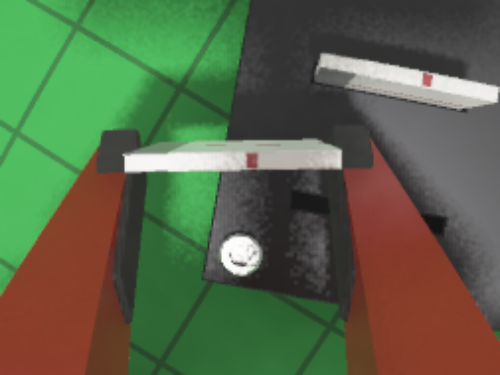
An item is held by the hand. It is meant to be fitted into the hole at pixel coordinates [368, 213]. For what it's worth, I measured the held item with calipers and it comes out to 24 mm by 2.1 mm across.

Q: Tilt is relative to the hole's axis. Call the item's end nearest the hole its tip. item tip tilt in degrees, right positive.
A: -3

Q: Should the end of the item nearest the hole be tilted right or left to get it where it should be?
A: right

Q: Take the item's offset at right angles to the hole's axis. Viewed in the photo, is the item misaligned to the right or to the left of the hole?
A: Left

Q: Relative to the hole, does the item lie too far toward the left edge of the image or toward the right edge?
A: It lies too far toward the left edge.

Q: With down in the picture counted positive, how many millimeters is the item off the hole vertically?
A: -10.2 mm

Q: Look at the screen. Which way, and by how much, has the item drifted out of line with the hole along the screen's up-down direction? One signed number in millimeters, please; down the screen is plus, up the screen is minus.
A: -10.2 mm

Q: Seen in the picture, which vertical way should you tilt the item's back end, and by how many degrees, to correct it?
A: Up, 2°

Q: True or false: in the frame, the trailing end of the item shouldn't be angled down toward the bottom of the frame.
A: True

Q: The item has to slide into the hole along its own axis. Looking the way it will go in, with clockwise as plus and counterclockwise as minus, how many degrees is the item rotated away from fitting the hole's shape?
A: -11°

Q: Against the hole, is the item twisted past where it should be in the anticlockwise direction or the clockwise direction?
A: anticlockwise
